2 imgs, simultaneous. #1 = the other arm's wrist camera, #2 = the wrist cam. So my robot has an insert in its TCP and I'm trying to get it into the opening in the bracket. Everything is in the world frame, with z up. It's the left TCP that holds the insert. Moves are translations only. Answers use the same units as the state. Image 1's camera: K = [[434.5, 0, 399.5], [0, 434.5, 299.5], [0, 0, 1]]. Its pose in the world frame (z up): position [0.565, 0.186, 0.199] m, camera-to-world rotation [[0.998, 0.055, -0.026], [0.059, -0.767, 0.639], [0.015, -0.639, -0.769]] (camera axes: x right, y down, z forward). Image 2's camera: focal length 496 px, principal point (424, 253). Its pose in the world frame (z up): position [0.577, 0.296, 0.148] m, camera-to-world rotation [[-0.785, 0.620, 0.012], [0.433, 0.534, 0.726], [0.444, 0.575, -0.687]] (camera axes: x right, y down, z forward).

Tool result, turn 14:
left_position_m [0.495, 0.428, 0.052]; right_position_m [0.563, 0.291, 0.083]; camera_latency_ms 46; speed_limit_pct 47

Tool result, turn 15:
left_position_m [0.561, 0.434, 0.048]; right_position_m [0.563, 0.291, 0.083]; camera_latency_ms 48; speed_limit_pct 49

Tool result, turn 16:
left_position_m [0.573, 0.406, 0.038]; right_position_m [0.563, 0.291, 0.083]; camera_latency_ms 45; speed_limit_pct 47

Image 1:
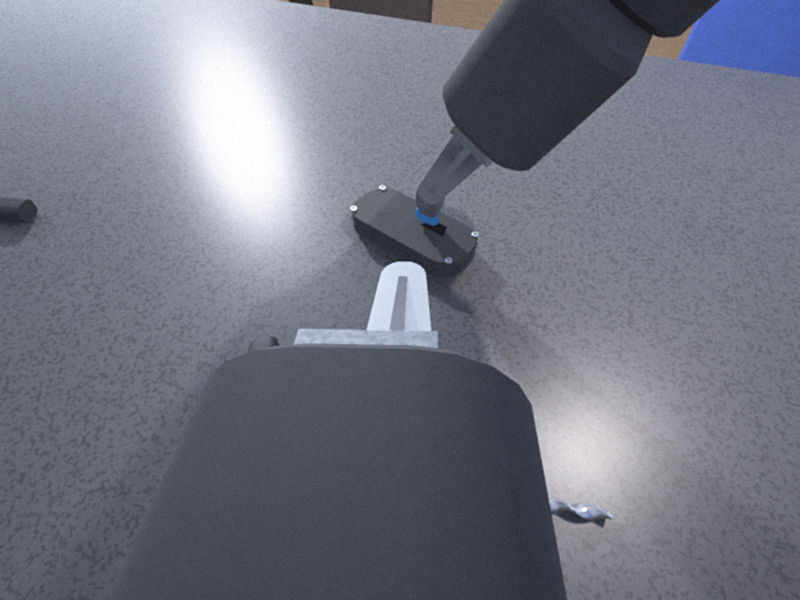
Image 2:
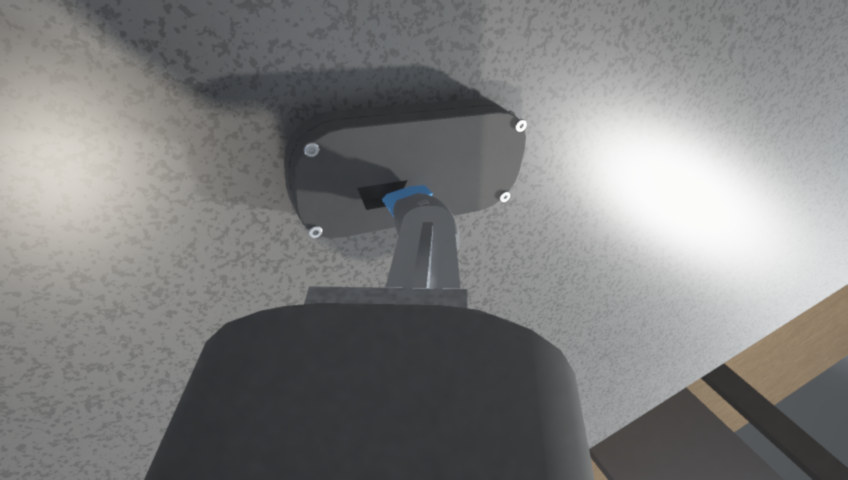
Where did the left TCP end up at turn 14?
[0.495, 0.428, 0.052]
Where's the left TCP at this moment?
[0.573, 0.406, 0.038]
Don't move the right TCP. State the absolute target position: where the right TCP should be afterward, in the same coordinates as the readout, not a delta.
[0.563, 0.291, 0.083]
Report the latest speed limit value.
47%
